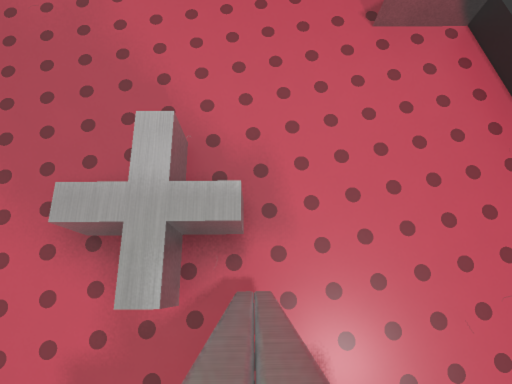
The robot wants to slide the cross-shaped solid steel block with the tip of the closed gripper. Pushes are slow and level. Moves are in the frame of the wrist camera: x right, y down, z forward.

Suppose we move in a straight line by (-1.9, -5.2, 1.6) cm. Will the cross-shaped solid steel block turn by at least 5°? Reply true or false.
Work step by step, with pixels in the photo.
The push goes from (253, 301) to (209, 162).
In the photo, it goes mostly up.
The center of mass is at (157, 210). Projected to the push's height, it's at (151, 205).
The push's line passes right of the center of mass.
Pushing up, right of the center of mass, turns it counterclockwise.
Answer: true
